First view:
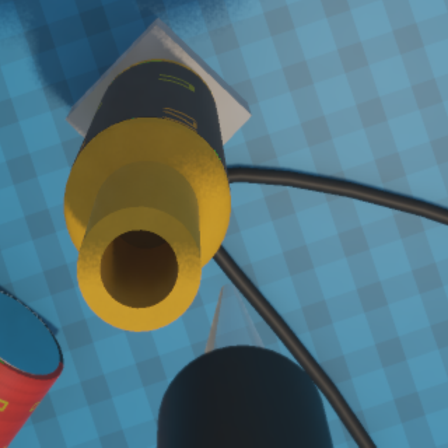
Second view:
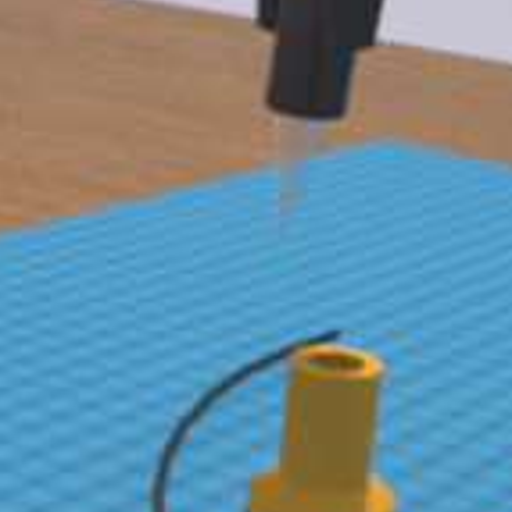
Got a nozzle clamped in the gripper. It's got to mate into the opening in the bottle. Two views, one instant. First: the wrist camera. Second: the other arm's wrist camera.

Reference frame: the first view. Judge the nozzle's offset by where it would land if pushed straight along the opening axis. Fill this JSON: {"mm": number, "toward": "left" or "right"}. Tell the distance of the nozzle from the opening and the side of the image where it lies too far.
{"mm": 12.2, "toward": "right"}
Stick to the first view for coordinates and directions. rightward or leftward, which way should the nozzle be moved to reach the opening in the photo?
leftward
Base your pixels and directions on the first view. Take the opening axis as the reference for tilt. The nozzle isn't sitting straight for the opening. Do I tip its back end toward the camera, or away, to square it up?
Toward
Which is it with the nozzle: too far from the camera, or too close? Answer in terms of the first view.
Too close to the camera, 7.2 mm.
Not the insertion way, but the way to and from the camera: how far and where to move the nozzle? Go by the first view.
7.2 mm farther from the camera
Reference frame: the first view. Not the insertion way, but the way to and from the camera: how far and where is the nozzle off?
7.2 mm too close to the camera
